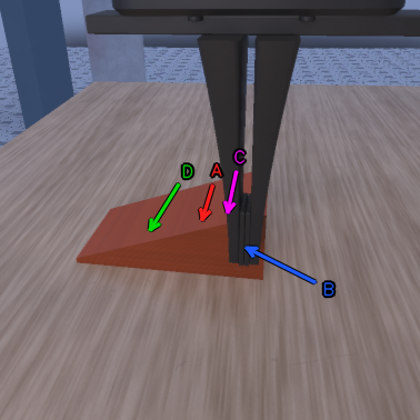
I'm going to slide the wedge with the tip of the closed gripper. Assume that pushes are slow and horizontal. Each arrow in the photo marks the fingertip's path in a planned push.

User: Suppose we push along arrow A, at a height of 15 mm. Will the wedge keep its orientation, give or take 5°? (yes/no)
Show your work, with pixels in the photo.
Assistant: The push goes from (212, 185) to (202, 219).
In the photo, it goes mostly down.
The center of mass is at (201, 225).
The push's line passes through the center of mass.
Pushing down, through the center of mass, slides it with almost no turn.
Answer: yes
